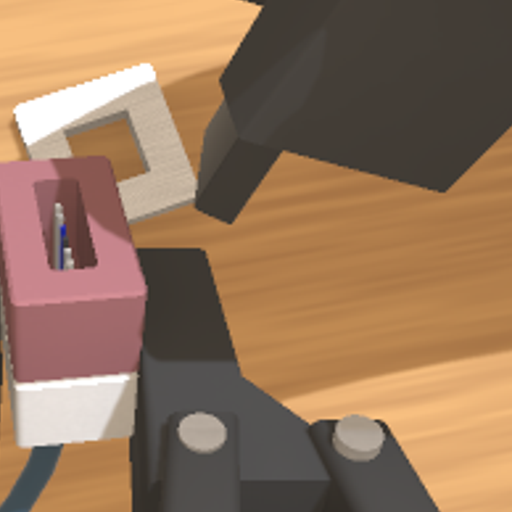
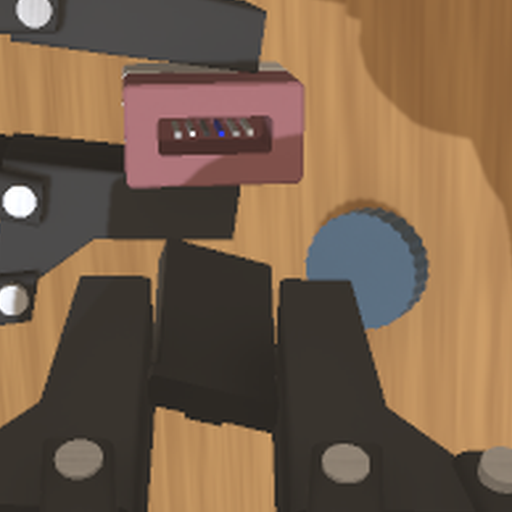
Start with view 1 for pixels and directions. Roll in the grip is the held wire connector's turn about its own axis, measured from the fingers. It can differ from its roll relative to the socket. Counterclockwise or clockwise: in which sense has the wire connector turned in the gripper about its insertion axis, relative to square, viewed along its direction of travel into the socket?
Clockwise
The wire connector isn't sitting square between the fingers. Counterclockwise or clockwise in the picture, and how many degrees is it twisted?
Clockwise, 18°
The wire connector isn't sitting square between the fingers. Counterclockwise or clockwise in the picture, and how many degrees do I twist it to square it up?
Counterclockwise, 18°
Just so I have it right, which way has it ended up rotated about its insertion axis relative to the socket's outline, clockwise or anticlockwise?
Clockwise
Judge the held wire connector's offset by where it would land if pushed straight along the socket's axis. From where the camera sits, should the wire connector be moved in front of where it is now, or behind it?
in front
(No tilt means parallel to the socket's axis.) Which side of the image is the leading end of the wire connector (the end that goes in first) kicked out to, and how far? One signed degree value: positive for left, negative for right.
22°
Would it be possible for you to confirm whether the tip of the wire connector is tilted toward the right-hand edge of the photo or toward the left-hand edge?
It is tilted toward the left-hand edge.
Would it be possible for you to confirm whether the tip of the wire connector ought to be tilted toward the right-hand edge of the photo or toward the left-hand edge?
It ought to be tilted toward the right-hand edge.
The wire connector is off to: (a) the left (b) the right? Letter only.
b
